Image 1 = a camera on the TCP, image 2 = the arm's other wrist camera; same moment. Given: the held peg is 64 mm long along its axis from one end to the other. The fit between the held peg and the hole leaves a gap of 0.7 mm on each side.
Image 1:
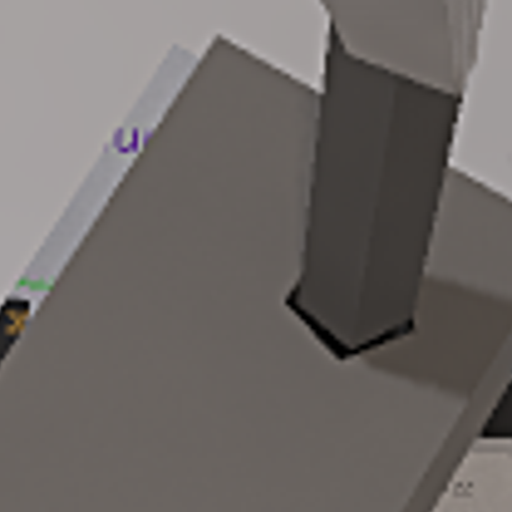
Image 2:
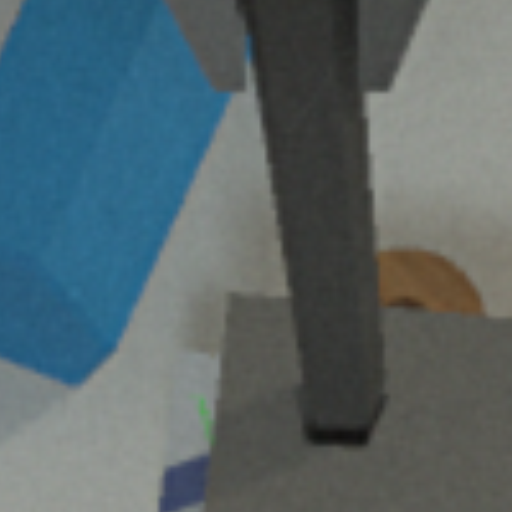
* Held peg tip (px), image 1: [357, 293]
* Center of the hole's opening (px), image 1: [354, 296]
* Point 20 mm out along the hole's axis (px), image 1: [372, 190]
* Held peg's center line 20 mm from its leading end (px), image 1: [377, 174]
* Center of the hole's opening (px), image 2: [339, 407]
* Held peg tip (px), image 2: [344, 393]
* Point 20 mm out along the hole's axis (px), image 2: [334, 293]
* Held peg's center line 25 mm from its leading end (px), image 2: [327, 246]
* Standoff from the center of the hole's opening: 2.1 mm
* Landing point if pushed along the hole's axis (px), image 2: [344, 404]
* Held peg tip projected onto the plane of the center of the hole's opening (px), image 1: [355, 304]
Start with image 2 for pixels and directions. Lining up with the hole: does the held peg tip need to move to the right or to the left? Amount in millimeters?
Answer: 0.6 mm left
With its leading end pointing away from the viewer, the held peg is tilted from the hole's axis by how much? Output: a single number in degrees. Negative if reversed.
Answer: +1
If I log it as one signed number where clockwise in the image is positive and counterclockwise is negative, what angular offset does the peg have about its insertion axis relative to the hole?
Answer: -6°
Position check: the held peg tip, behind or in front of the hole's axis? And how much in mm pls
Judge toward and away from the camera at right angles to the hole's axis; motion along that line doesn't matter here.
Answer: 0.3 mm behind
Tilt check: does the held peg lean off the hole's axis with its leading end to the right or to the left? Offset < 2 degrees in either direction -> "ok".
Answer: Right
